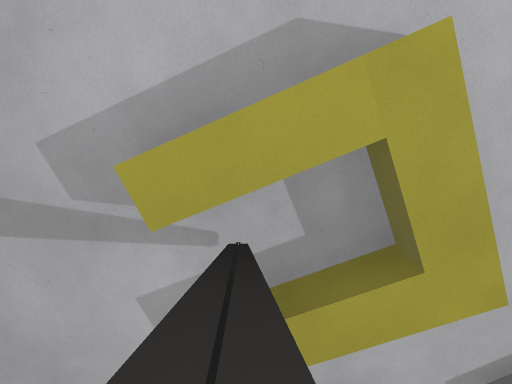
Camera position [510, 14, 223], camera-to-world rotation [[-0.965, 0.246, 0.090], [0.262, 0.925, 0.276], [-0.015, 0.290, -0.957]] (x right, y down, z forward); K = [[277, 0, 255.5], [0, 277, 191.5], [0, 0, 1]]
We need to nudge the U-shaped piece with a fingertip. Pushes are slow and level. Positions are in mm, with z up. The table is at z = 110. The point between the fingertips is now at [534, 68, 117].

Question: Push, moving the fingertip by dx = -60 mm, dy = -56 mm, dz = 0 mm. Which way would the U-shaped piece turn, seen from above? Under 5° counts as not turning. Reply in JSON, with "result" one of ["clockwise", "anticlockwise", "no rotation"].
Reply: {"result": "clockwise"}

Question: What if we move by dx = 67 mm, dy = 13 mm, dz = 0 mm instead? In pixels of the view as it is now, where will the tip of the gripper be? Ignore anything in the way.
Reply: [107, 307]

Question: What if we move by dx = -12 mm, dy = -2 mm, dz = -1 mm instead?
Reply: [263, 238]

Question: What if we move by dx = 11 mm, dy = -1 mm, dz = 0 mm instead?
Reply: [213, 253]
